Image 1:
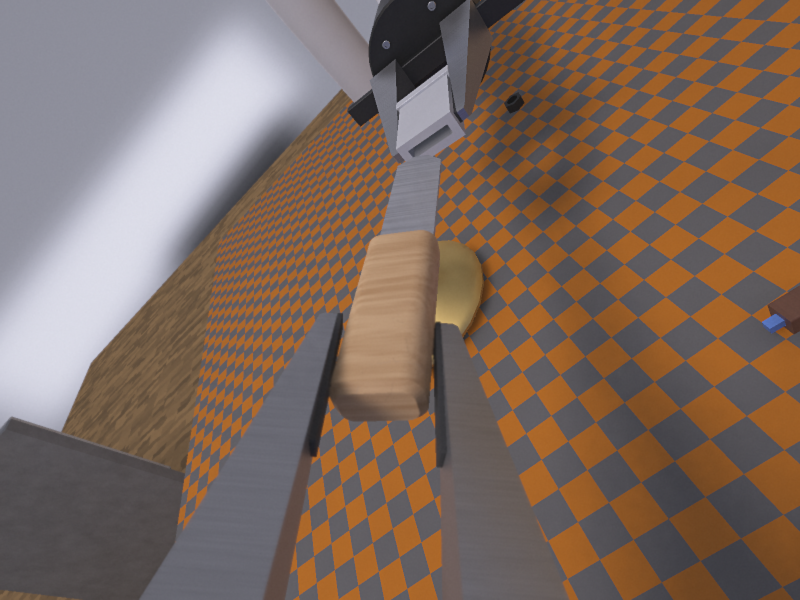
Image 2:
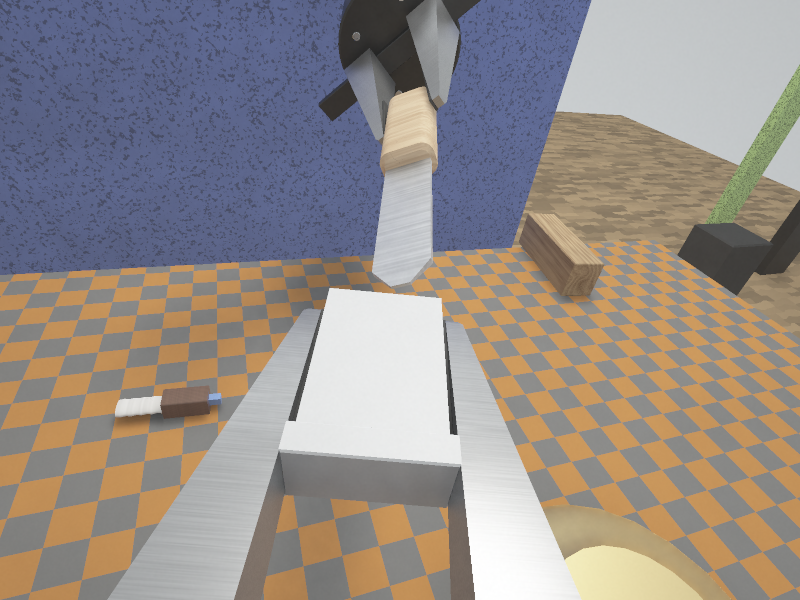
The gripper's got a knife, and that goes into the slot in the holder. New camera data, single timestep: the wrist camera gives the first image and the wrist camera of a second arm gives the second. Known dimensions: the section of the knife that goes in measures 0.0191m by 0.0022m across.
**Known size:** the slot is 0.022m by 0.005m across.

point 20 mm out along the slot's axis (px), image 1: (430, 164)
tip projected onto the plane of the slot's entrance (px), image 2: (399, 309)
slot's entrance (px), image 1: (430, 142)

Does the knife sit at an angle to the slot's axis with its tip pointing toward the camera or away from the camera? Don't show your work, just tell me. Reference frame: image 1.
away

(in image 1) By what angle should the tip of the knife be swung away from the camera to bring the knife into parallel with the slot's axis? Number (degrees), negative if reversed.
-5
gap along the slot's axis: 1.08 cm
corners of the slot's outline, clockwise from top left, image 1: (407, 151), (447, 124), (453, 132), (414, 159)
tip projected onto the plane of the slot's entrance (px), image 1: (421, 145)
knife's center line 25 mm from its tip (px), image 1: (416, 183)

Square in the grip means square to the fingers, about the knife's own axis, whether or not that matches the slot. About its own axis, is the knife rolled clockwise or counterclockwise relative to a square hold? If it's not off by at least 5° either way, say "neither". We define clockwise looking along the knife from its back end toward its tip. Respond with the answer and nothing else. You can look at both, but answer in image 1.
counterclockwise
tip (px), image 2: (400, 285)
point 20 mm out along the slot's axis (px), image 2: (387, 270)

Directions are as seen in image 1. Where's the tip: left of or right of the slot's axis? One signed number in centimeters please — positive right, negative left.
-0.42
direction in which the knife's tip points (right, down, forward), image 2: [-0.05, 0.71, -0.70]

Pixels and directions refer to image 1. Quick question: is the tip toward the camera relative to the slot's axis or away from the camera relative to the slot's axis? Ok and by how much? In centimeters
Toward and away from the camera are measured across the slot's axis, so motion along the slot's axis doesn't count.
0.13 cm away

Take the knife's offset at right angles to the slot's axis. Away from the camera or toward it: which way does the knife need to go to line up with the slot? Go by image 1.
toward

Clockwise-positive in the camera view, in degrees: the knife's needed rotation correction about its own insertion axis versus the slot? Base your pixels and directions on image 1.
-25°

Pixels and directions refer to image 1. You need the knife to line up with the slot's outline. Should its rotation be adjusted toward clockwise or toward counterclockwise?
It should be adjusted toward counterclockwise.
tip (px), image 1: (420, 157)

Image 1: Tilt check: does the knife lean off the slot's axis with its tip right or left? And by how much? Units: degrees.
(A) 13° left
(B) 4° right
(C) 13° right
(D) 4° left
B
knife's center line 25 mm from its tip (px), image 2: (404, 234)
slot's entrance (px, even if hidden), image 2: (383, 311)
